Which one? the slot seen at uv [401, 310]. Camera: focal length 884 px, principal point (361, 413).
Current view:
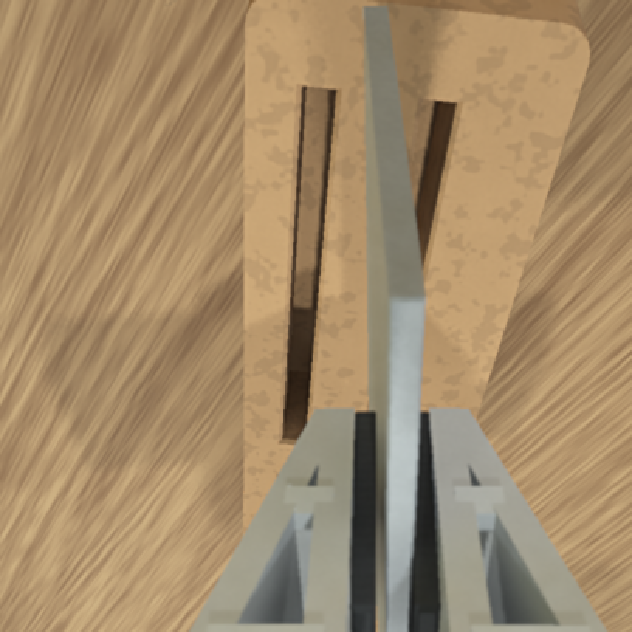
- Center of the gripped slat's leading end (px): (376, 283)
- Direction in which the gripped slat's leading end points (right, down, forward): [-0.03, -0.73, 0.68]
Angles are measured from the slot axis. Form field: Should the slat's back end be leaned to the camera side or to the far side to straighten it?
The back end should be leaned 3° to the far side.
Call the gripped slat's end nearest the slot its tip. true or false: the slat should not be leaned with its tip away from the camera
true
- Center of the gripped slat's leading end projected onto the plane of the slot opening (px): (377, 204)
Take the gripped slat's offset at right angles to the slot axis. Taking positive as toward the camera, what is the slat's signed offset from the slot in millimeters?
+20.0 mm
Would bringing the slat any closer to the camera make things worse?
Yes
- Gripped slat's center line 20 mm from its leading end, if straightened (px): (373, 402)
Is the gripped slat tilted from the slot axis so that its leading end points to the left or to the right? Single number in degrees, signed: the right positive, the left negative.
-3
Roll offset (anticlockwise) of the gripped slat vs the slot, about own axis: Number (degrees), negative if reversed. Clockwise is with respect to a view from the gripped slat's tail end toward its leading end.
7
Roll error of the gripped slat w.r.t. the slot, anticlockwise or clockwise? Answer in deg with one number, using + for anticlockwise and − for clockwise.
7
